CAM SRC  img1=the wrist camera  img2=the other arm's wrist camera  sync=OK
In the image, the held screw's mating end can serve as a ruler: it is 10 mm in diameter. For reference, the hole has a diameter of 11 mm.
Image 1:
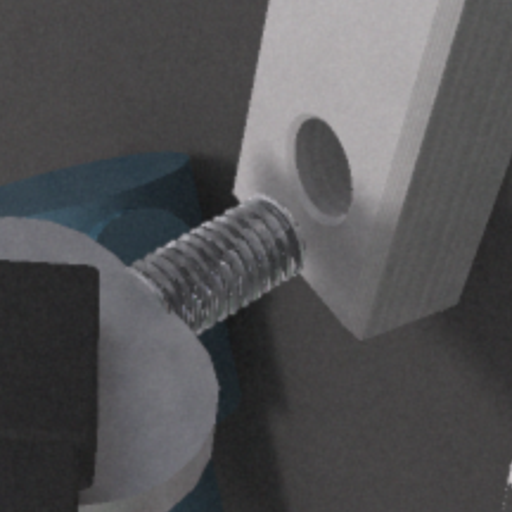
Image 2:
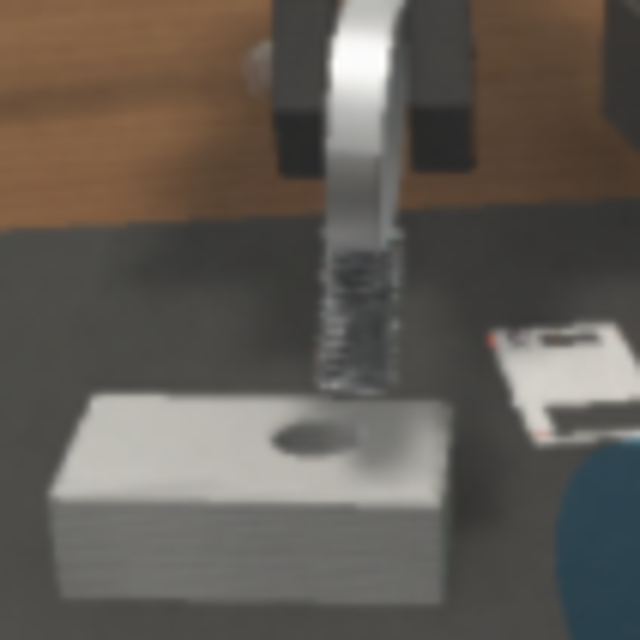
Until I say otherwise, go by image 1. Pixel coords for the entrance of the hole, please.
(317, 170)
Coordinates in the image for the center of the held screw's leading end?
(277, 234)
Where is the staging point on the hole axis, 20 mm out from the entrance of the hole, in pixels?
(158, 223)
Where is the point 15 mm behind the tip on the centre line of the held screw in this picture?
(170, 296)
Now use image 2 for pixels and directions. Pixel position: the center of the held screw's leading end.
(355, 382)
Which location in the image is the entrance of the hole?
(315, 434)
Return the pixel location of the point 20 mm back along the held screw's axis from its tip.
(364, 220)
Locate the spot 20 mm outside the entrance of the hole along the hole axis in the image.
(308, 282)
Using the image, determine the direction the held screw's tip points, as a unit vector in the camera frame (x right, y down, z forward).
[-0.07, 0.90, 0.43]
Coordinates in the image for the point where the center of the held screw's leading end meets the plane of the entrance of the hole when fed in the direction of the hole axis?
(357, 426)
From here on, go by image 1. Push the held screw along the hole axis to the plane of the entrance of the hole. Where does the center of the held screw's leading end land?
(322, 218)
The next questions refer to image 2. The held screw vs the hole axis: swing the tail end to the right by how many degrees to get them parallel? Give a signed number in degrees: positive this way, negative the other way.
-5
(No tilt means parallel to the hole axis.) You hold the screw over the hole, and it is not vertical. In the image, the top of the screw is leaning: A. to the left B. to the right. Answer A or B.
B
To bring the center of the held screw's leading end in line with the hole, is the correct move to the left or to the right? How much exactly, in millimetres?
5 mm left
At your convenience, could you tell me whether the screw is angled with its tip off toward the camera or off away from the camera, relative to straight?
Toward
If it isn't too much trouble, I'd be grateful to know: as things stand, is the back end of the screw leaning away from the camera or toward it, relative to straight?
Away
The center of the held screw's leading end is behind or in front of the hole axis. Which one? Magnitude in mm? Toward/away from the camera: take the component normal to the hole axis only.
2 mm behind
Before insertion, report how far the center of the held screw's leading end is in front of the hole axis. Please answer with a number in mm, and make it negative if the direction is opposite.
-2
